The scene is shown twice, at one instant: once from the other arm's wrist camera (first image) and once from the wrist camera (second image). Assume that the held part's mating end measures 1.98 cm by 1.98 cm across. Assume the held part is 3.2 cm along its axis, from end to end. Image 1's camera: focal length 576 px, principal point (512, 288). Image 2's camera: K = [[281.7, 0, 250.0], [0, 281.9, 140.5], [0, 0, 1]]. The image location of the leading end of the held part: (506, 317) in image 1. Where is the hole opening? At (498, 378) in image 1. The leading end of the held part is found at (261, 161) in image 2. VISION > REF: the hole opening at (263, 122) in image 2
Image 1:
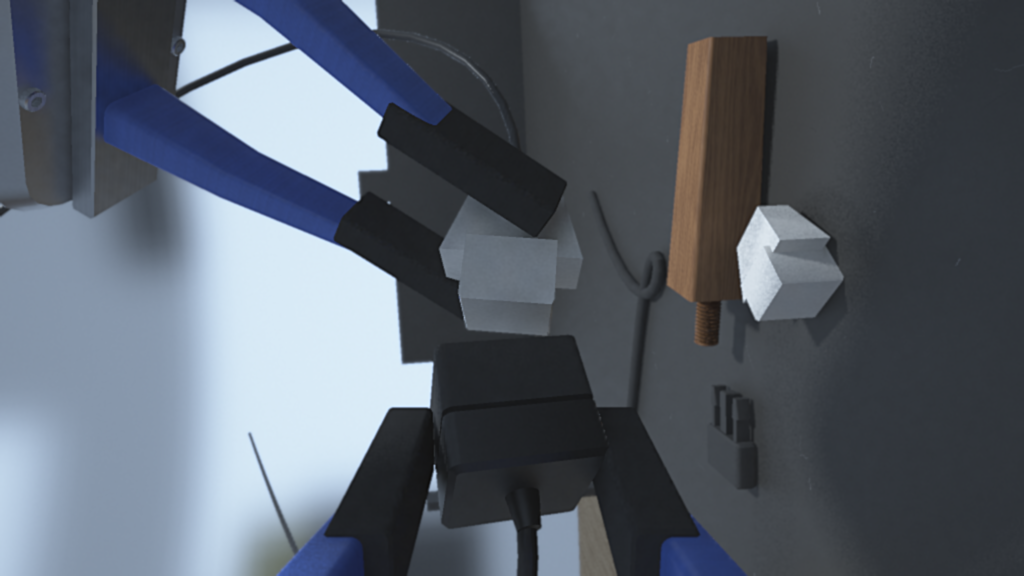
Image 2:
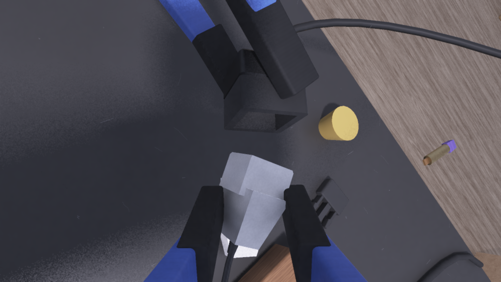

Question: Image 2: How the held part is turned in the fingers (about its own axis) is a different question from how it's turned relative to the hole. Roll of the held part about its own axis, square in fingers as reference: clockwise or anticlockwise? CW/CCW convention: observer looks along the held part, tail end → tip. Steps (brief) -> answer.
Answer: Across its tip, its midline runs from (241, 153) to (279, 168)
Square in the fingers, that would run from (239, 153) to (283, 168)
So it's rolled about 29° clockwise
=> Clockwise
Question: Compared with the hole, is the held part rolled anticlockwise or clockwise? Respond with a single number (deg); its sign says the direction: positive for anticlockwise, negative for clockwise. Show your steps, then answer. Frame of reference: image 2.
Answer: Across its tip, its midline runs from (241, 153) to (279, 168)
Matched to the hole, that would run from (240, 153) to (281, 168)
So it's rolled about 10° clockwise
=> -10
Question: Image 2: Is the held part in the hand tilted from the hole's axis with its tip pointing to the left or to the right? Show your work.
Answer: Tip at (261, 161)
30 mm back along its center line: (237, 233)
If it were straight, that would be at (265, 238)
The difference has a component of 28.0 px to the left
At about 2.59 px/mm, that's 28.0 / 2.59 = 10.8 mm
Its tail end leans asin(10.8 / 30) = 21° that way, so its tip points to the right
=> Right
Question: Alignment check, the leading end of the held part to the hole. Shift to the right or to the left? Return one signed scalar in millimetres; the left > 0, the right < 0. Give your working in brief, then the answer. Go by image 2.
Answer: Tip at (261, 161), hole at (263, 122)
Gap along the axis ≈ 15.2 mm
Pushed straight in, it lands at (259, 125)
Its miss has a component of 4.4 px to the left
Scale that way ≈ 2.42 px/mm
Offset = 4.4 / 2.42 = 1.8 mm
=> -1.8
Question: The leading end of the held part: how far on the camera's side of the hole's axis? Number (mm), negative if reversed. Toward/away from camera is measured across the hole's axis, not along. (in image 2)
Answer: -4.1
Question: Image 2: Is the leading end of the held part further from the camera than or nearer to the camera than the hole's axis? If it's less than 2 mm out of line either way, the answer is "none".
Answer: Further
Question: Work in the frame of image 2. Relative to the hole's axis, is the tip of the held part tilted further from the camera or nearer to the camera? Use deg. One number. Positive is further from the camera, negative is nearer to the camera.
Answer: -5
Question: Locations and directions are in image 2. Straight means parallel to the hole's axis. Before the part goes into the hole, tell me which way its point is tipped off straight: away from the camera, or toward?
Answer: Toward
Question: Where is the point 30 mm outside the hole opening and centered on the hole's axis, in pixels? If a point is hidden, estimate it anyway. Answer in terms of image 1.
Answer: (476, 269)
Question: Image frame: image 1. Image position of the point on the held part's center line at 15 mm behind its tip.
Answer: (512, 257)
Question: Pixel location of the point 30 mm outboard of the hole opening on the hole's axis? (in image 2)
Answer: (267, 197)
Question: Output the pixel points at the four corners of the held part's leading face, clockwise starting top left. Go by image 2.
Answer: (232, 152), (252, 155), (292, 170), (268, 165)
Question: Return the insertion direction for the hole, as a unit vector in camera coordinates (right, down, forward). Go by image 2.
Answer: [-0.04, -0.97, 0.25]
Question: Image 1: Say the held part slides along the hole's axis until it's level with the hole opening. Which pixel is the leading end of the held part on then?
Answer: (520, 376)
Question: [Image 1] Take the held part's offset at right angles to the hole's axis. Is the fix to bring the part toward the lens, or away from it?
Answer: Toward the lens, 1.0 mm.
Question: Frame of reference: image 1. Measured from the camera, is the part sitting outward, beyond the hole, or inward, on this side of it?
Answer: Outward
